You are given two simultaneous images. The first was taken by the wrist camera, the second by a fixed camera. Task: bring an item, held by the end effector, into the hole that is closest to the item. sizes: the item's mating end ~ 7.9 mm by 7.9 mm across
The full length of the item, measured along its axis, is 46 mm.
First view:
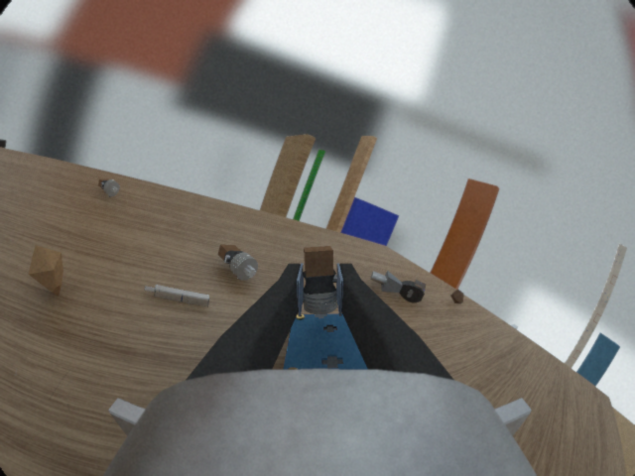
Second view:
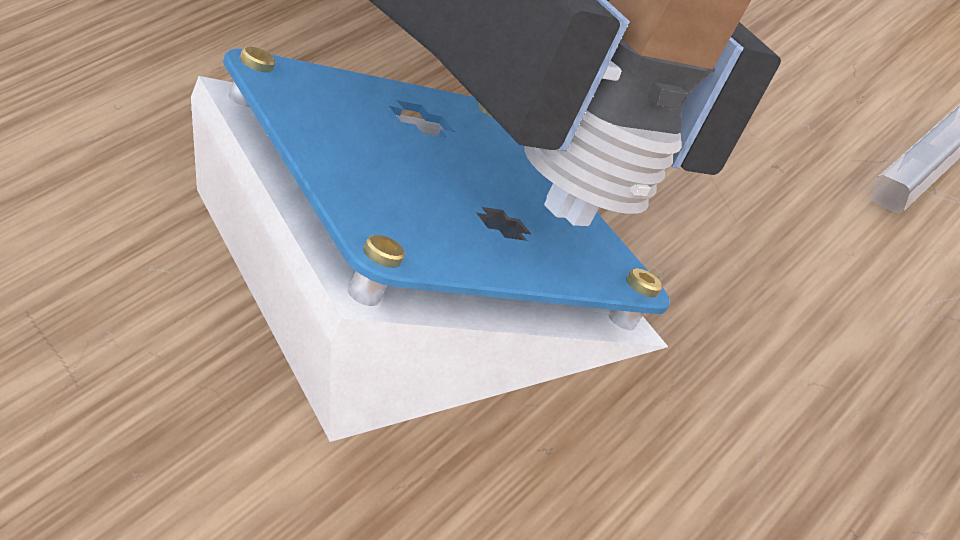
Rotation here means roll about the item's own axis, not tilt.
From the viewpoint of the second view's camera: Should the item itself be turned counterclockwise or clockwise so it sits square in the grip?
clockwise
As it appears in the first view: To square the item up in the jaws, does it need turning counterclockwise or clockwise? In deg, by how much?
8° clockwise
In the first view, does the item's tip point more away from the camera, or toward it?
away
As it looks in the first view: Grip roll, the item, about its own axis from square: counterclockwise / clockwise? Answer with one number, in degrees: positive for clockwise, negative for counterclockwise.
-8
